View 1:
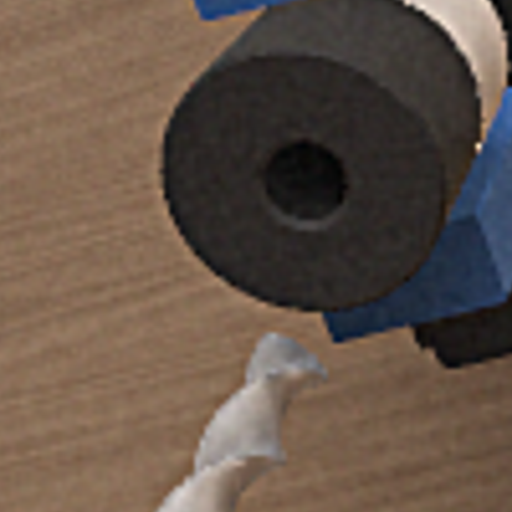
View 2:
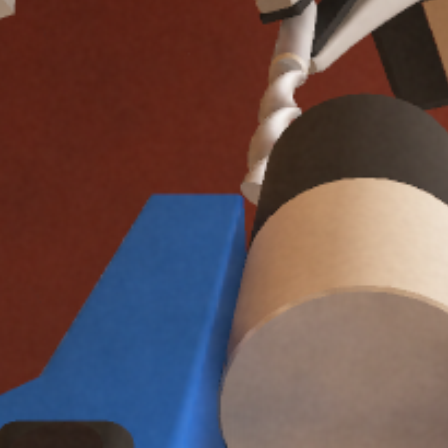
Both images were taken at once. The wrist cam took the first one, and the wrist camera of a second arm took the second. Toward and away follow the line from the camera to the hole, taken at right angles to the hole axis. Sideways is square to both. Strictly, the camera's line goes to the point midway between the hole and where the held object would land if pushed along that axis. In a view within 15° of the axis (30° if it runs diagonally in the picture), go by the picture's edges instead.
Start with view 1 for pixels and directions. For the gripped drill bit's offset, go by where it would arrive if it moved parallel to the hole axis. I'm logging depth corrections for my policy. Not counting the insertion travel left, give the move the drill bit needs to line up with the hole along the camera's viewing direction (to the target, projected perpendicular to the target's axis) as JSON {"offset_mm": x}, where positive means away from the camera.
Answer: {"offset_mm": -9.5}

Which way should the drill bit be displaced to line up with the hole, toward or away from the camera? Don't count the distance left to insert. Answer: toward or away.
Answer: toward
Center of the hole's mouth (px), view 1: [303, 184]
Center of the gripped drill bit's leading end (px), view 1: [294, 358]
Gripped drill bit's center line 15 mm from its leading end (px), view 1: [241, 454]
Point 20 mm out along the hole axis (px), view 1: [231, 291]
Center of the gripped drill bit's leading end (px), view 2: [262, 197]
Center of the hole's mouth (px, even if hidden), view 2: [364, 187]
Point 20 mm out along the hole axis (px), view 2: [364, 110]
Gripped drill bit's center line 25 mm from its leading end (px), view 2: [281, 107]
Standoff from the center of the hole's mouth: 5.0 mm
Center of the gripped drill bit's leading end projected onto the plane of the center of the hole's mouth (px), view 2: [258, 220]
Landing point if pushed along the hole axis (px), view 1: [310, 330]

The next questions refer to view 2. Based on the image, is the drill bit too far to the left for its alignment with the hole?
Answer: Yes

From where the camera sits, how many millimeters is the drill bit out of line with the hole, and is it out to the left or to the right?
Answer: 9.9 mm, to the left
